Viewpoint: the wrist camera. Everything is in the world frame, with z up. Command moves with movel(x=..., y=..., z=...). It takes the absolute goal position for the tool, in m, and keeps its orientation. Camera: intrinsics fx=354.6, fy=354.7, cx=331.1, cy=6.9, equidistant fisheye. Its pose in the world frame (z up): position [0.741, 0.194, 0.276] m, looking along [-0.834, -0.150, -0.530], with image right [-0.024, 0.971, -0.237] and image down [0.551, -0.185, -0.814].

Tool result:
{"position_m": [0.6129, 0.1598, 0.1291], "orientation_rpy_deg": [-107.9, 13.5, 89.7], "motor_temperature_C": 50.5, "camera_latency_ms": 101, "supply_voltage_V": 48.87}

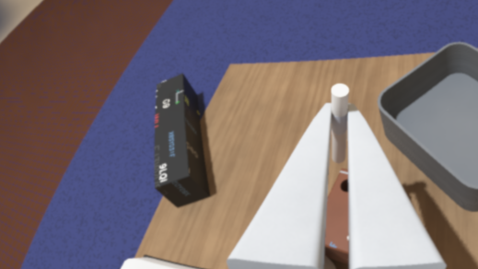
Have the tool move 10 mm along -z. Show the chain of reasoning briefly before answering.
Now at [0.6129, 0.1598, 0.1291]
Move by [0.0000, 0.0000, -0.0100]
x: 0.6129 + 0.0000 = 0.6129
y: 0.1598 + 0.0000 = 0.1598
z: 0.1291 - 0.0100 = 0.1191
Answer: movel(x=0.6129, y=0.1598, z=0.1191)

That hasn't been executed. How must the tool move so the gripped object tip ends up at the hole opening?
movel(x=0.6107, y=0.1566, z=0.0861)
